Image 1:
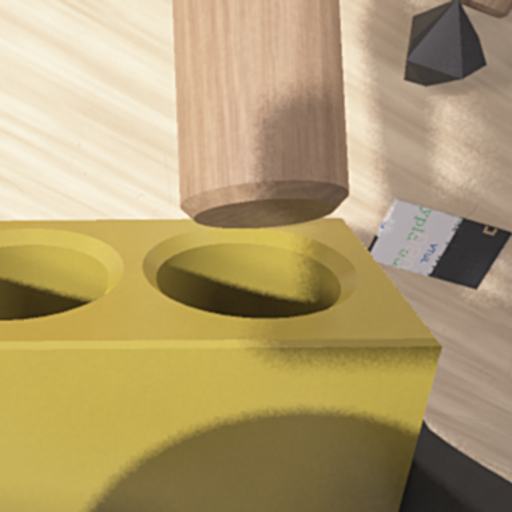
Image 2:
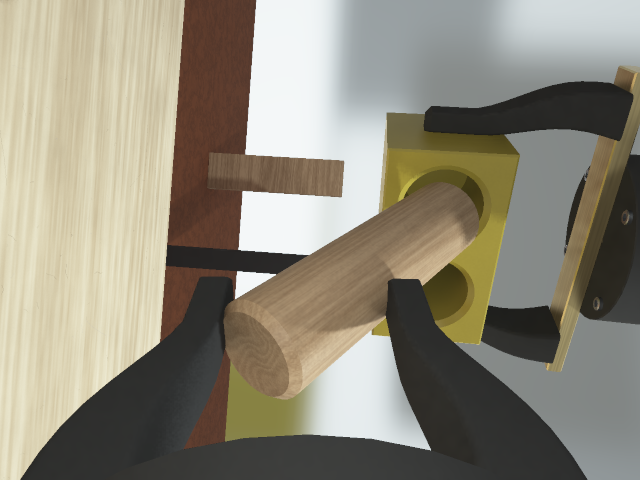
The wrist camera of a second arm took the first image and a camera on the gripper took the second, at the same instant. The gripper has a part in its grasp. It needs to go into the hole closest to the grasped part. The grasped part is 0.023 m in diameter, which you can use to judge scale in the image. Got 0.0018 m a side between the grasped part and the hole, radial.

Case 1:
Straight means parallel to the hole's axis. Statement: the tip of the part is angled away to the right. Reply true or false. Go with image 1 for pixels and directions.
true

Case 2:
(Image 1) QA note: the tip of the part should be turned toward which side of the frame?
Left

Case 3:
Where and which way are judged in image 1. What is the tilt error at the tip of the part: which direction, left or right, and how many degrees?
Right, 8°

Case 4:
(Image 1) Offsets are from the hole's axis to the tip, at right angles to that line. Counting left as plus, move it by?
1 mm

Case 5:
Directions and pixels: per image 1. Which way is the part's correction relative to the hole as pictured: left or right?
Left

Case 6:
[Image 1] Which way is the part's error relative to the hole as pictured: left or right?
Right

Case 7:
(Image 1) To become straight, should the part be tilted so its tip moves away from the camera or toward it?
It should be tilted so its tip moves away from the camera.
